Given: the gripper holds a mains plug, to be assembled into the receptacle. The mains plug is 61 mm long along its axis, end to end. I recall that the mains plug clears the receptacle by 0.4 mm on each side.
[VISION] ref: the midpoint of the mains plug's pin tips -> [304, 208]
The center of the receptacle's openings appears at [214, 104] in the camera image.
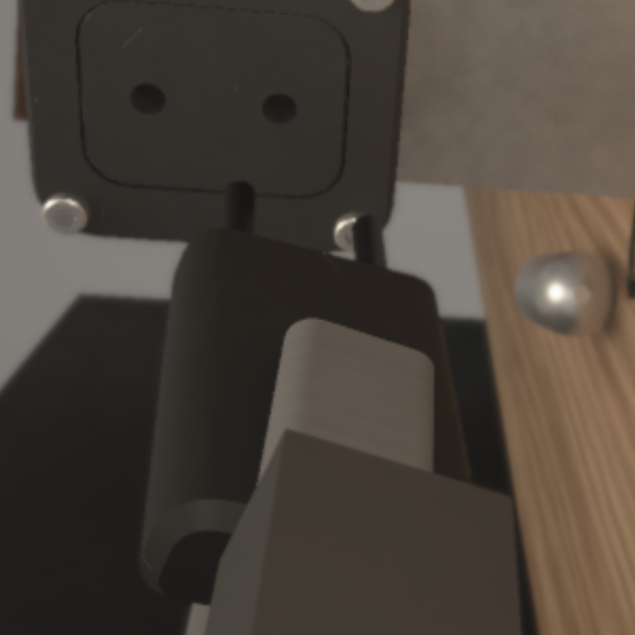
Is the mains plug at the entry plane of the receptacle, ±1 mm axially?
no
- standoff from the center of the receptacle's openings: 11.3 mm
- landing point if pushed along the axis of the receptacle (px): [312, 165]
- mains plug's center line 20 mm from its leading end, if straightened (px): [286, 299]

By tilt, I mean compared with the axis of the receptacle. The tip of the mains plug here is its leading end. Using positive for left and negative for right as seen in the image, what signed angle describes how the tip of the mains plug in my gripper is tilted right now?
8°

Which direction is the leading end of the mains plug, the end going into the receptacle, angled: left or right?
left

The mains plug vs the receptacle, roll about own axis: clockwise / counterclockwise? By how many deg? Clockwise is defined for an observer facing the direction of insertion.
clockwise, 18°

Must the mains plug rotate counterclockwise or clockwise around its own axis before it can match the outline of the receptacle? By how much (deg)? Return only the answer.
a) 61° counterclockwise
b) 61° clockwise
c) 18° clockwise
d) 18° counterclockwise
d

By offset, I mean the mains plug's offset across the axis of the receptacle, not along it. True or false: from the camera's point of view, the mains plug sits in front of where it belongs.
False
